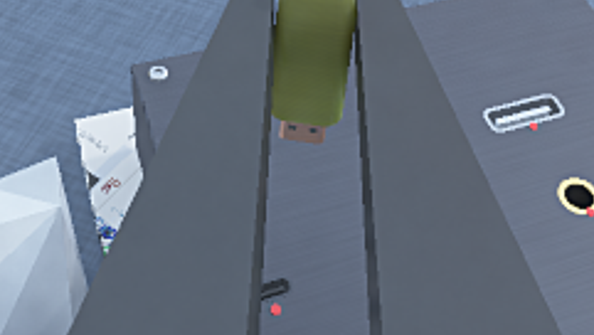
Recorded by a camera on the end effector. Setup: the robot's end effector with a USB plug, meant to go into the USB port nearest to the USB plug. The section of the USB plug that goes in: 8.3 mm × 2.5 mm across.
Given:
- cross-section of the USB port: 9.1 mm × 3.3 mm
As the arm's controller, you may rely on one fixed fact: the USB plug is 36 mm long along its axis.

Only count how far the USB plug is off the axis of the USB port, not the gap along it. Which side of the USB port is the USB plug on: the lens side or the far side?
the far side
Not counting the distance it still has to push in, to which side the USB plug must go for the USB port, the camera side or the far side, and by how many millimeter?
To the camera side, 8.4 mm.
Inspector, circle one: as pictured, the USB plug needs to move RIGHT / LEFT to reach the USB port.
Left
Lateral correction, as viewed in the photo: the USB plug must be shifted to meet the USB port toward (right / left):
Left
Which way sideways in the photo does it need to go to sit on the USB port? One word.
left
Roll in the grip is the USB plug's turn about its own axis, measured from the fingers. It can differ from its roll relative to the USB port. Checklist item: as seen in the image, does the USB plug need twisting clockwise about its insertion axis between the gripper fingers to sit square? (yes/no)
No
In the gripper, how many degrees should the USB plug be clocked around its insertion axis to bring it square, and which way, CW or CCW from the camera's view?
6° CCW
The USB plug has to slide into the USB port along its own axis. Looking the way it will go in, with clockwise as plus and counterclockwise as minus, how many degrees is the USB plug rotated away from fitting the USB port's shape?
+27°
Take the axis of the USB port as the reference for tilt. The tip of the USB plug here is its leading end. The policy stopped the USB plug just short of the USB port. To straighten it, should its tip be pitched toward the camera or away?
Its tip should be pitched away from the camera.
